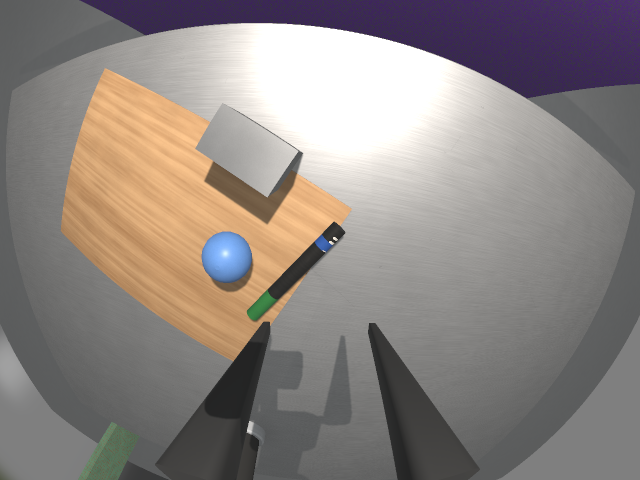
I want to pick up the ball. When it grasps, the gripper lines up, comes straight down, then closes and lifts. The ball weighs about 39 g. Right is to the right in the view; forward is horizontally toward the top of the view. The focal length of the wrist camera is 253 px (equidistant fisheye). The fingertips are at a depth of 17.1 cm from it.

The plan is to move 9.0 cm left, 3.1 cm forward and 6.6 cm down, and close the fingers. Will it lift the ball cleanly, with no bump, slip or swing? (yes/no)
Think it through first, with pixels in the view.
Open fingertips: [191, 251] and [259, 253]
Their height above the table: 3.1 cm
Way in: clear.
The fingers overlap it by 1.9 cm from their tips.
Width at the pads: 4.7 cm
Once gripped, the pads press on it about 15° from head-on.
Weight: about 39 g
Center of mass: [226, 257], 0.7 cm horizontally from the middle of where it's gripped
The pads can hold that.
Answer: yes
